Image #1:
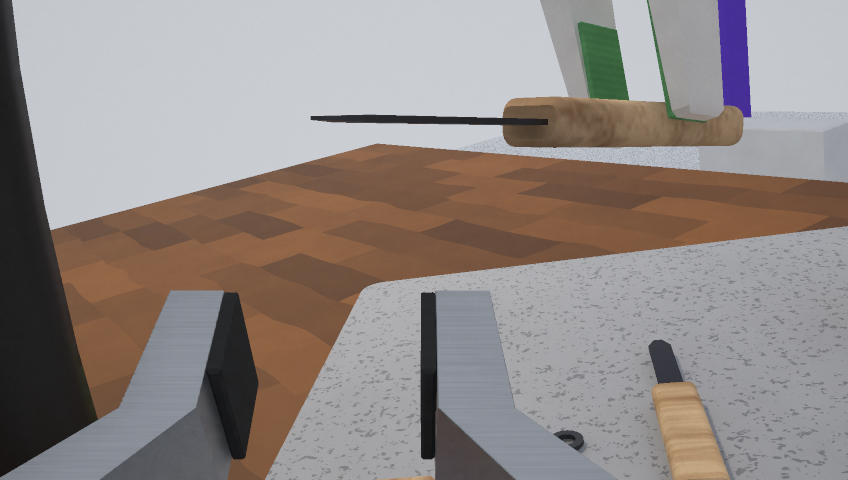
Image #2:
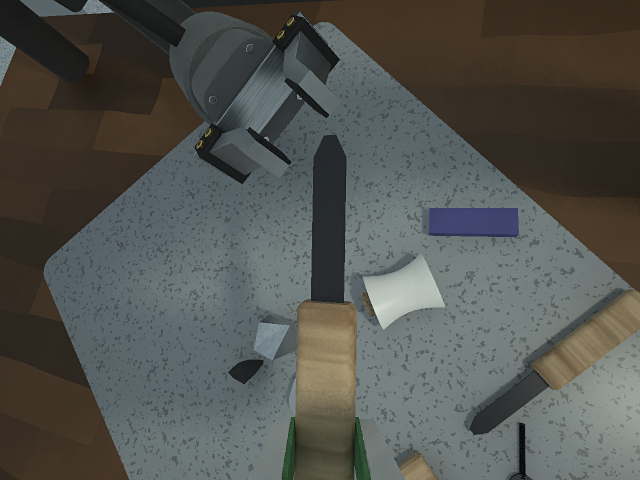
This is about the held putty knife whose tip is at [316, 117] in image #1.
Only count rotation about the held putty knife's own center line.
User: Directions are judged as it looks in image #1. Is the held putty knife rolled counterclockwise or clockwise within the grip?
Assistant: Clockwise
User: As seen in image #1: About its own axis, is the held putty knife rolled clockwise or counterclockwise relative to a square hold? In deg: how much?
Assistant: Clockwise, 16°
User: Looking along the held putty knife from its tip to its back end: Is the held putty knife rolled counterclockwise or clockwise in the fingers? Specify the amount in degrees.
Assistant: Clockwise, 16°
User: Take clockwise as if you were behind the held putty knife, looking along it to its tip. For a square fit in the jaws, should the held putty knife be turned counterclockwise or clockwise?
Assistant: Clockwise
